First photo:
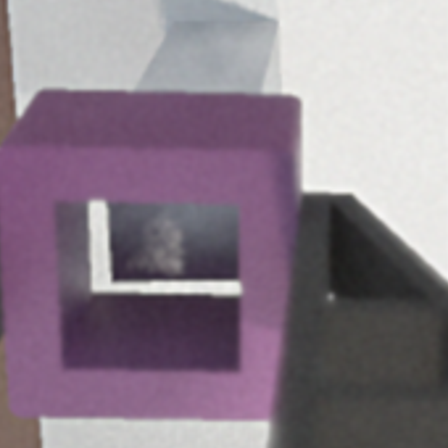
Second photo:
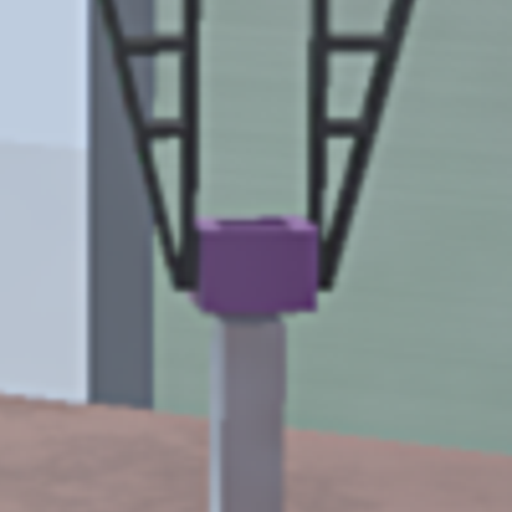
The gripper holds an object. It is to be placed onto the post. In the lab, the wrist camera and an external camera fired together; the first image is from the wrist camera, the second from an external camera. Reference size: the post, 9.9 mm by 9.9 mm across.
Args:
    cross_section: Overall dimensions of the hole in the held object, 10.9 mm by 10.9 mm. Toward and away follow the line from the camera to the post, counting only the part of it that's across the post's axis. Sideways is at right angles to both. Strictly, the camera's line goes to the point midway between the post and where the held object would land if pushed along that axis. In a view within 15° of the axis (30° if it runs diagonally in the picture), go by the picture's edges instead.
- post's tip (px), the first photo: [179, 213]
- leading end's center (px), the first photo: [171, 217]
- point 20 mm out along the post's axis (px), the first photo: [143, 313]
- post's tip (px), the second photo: [248, 317]
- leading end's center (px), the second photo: [251, 306]
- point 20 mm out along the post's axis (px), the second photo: [250, 187]
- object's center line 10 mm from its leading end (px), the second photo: [251, 240]
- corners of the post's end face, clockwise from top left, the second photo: [211, 312], [274, 310], [286, 323], [222, 324]
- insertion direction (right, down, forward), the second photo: [-0.01, 0.96, 0.29]
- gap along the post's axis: 1.8 mm
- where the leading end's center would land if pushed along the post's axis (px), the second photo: [251, 318]
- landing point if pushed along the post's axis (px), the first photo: [174, 209]

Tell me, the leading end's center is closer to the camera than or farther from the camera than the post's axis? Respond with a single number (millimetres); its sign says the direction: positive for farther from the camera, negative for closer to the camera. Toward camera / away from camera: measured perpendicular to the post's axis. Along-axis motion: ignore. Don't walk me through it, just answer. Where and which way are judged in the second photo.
-0.2

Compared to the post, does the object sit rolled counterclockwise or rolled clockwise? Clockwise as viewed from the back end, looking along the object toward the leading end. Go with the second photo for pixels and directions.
clockwise

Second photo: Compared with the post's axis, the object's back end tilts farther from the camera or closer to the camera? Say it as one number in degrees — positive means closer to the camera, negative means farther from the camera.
-3

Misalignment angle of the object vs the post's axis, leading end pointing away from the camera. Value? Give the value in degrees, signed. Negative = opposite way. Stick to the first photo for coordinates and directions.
-3

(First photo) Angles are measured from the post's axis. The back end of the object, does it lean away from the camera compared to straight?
Yes
